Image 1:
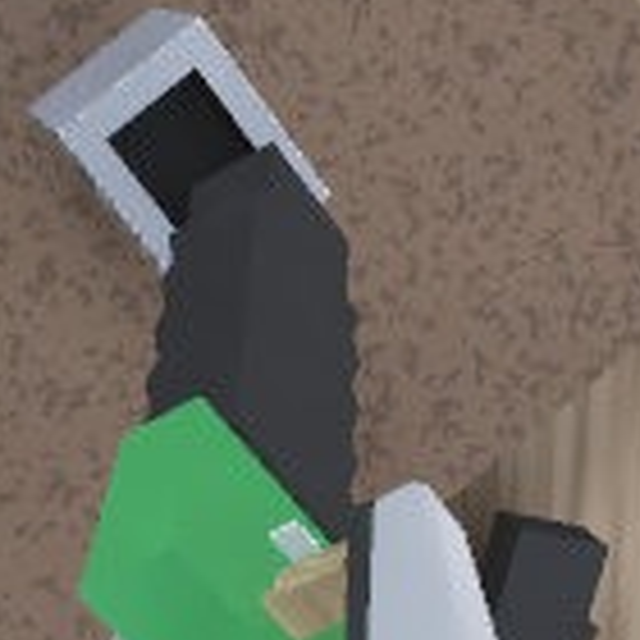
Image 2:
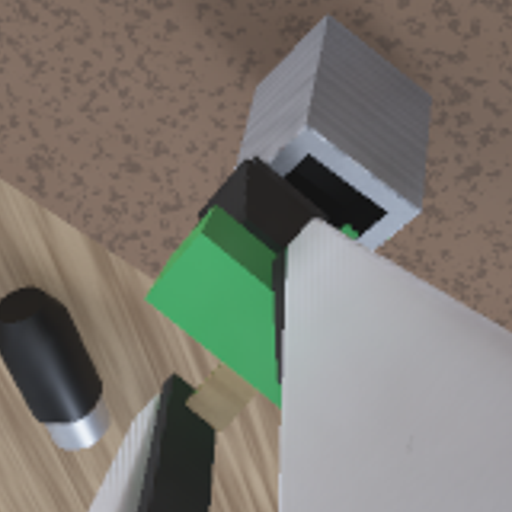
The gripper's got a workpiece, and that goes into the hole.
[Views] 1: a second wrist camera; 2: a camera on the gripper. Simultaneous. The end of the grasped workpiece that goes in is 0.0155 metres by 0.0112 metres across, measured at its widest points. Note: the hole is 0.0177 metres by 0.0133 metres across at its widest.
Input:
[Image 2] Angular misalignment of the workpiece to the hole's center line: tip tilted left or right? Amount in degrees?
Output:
3.9° left
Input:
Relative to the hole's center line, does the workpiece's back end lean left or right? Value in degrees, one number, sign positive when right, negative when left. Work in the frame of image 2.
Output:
3.9
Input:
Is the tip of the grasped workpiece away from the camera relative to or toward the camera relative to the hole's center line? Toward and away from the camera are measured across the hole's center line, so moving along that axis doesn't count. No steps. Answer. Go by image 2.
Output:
toward
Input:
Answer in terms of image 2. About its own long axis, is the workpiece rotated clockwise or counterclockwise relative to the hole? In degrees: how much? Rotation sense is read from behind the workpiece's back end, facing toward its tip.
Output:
0.5° clockwise
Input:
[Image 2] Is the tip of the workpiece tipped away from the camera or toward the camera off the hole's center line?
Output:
away
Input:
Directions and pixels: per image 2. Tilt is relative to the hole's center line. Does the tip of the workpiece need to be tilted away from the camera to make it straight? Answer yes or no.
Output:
no
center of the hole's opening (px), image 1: (197, 165)
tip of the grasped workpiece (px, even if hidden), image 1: (271, 211)
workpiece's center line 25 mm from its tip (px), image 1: (261, 336)
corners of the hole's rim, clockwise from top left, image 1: (105, 139), (195, 66), (287, 190), (199, 260)
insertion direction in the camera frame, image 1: [-0.28, -0.31, 0.91]
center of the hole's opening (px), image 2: (323, 206)
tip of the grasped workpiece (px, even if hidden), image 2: (269, 209)
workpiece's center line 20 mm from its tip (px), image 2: (270, 236)
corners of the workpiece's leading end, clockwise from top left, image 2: (256, 156), (323, 214), (282, 261), (215, 205)
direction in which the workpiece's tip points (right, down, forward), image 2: [0.00, -0.31, 0.95]
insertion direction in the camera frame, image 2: [0.14, -0.70, 0.70]
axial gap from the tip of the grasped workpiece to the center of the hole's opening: 5 mm
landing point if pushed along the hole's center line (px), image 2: (274, 189)
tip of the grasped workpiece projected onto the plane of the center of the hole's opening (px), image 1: (262, 205)
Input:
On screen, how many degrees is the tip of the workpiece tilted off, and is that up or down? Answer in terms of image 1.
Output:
23.7°, up
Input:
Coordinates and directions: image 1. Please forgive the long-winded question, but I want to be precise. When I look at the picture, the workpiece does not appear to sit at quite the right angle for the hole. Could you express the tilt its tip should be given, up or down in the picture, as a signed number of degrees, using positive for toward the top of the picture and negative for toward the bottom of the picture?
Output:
-23.7°
